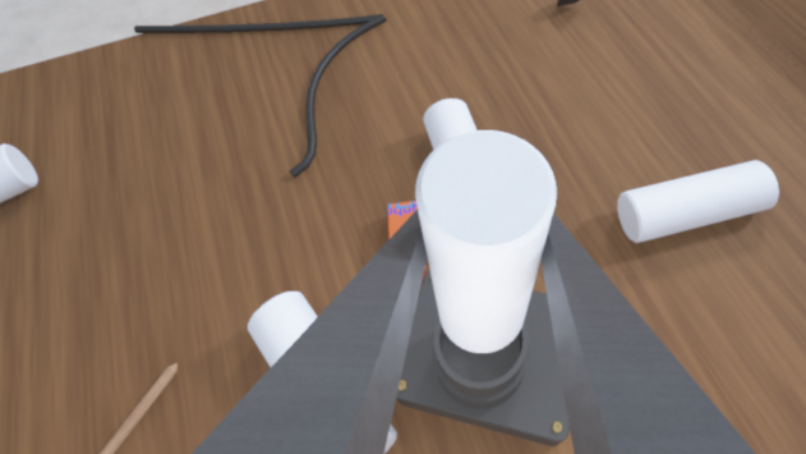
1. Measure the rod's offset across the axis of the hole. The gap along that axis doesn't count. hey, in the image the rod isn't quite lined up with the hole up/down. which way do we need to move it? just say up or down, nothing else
up
